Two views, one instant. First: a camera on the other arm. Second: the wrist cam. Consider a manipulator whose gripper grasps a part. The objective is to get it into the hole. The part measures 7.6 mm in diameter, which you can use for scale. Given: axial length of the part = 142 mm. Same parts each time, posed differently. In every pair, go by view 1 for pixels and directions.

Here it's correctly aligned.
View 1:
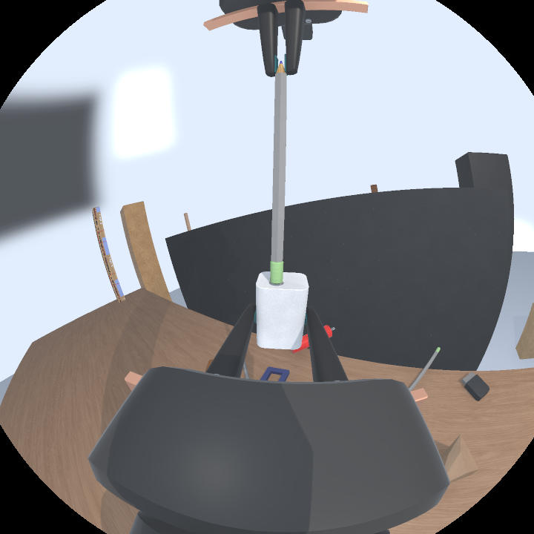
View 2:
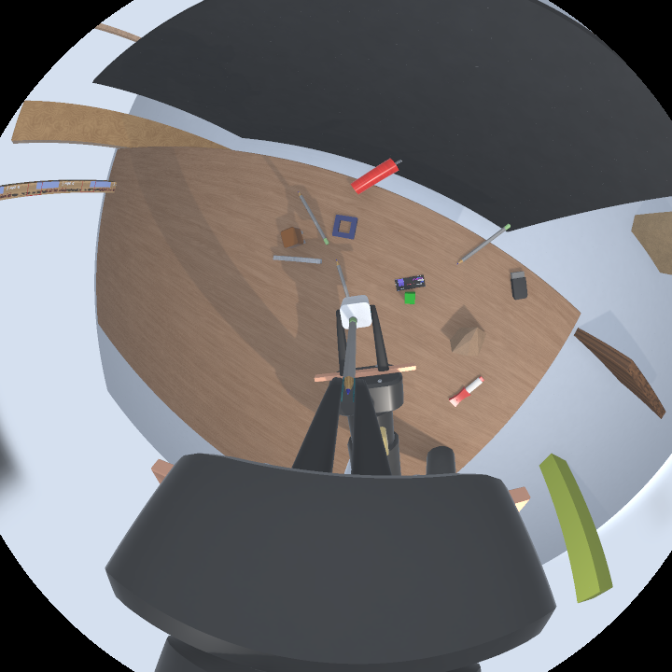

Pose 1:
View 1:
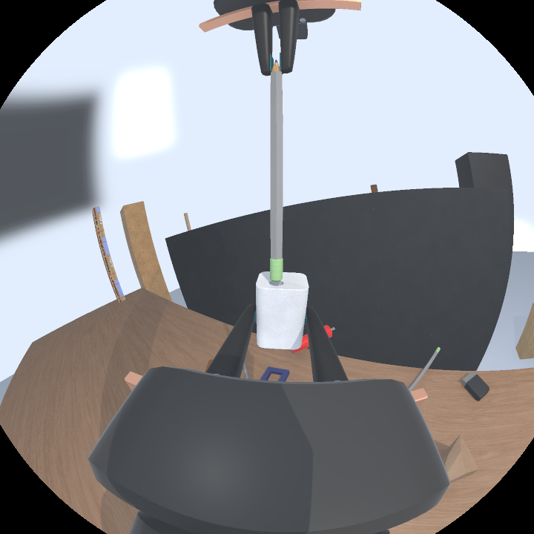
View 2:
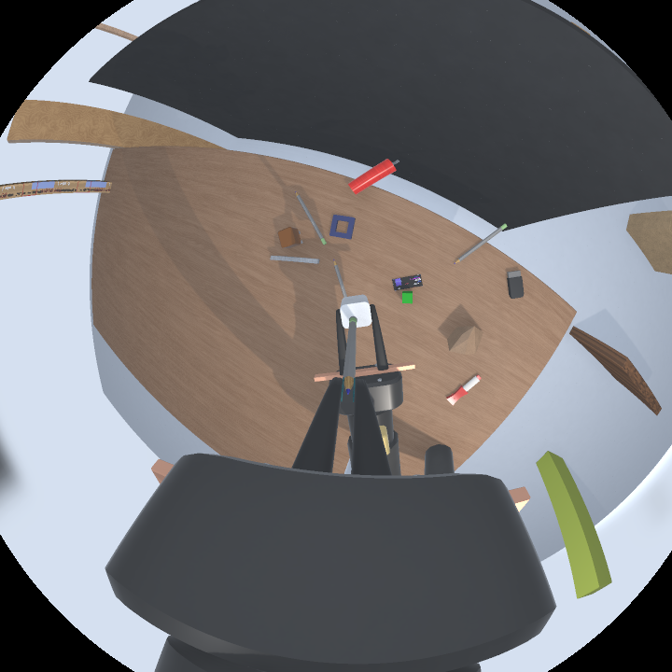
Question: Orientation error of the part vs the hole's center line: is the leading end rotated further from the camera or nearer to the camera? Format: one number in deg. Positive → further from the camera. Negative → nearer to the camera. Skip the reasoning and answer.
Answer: 0
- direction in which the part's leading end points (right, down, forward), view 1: [0.00, 0.94, 0.34]
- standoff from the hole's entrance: 2 mm

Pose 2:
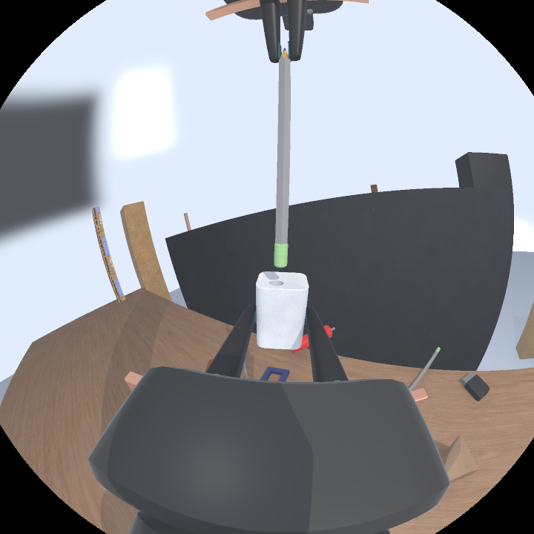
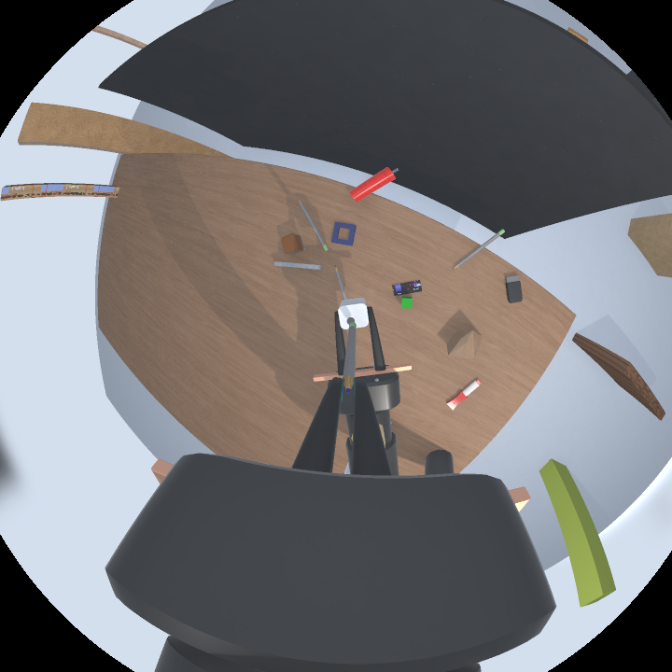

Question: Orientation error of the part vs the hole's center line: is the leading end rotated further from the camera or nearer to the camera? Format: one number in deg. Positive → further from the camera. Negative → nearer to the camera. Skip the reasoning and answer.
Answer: 0
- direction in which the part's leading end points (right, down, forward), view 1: [-0.02, 0.94, 0.34]
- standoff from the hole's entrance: 11 mm
